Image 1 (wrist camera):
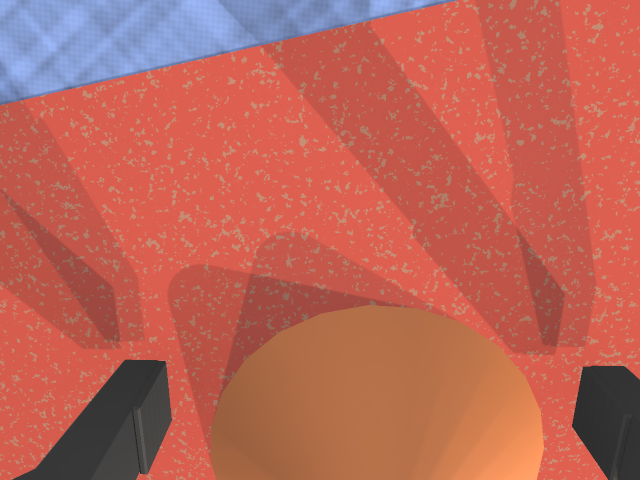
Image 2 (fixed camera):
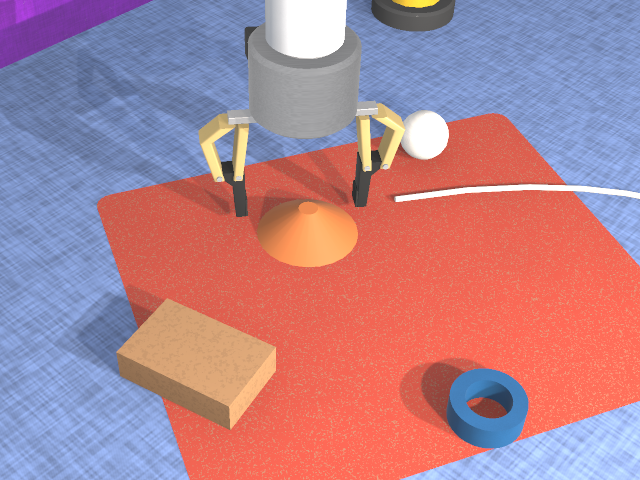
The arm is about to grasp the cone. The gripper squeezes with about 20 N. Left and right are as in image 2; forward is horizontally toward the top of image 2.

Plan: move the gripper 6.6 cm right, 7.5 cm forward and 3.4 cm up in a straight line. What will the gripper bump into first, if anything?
The ball
